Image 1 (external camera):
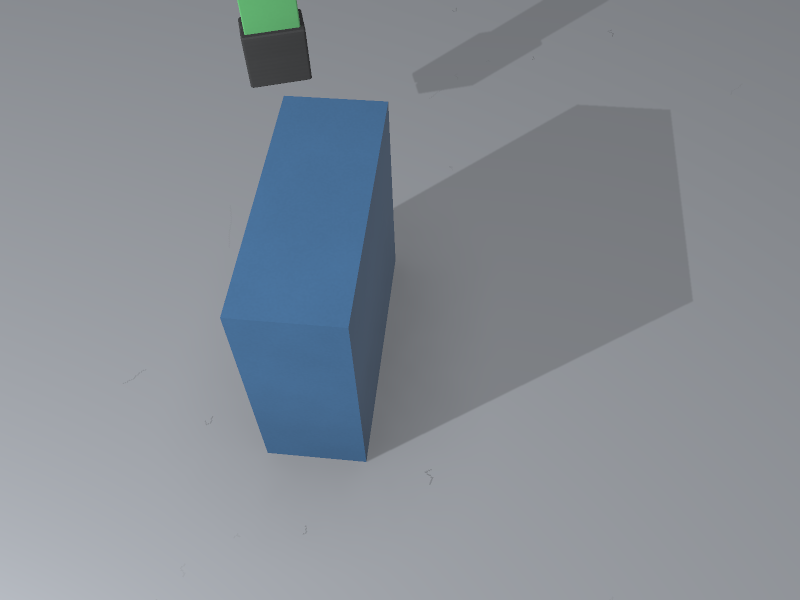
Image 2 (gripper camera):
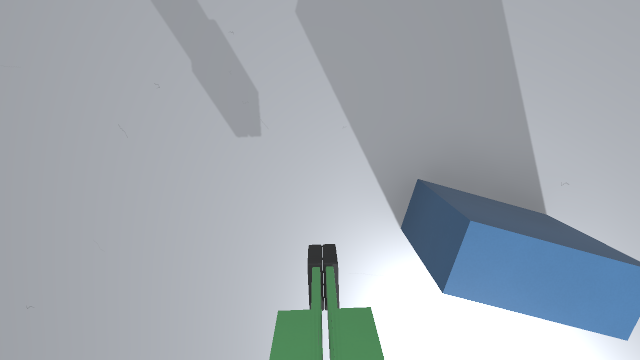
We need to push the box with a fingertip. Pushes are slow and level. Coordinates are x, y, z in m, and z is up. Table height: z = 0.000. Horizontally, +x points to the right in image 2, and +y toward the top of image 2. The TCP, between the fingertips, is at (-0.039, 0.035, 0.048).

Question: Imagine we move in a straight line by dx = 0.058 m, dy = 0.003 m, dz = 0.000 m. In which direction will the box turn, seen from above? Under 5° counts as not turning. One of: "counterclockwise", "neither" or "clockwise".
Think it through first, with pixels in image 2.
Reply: The push goes from (322, 265) to (441, 258).
In image 2, it goes mostly right.
The center of mass is at (504, 246). Projected to the push's height, it's at (514, 253).
The push's line passes through the center of mass.
Pushing right, through the center of mass, slides it with almost no turn.
Answer: neither

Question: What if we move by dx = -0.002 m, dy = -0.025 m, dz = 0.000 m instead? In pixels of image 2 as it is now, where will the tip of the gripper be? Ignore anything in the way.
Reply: (317, 310)

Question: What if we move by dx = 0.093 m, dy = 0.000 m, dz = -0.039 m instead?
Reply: (477, 236)

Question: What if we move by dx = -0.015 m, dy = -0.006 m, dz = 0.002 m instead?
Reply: (291, 279)

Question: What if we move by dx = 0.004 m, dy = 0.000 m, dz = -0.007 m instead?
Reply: (330, 259)

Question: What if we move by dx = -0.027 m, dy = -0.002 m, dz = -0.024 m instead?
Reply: (272, 251)

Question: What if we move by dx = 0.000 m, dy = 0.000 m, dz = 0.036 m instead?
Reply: (324, 305)

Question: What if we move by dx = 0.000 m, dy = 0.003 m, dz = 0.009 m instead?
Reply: (323, 268)

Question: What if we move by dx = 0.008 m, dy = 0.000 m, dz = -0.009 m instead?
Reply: (338, 258)
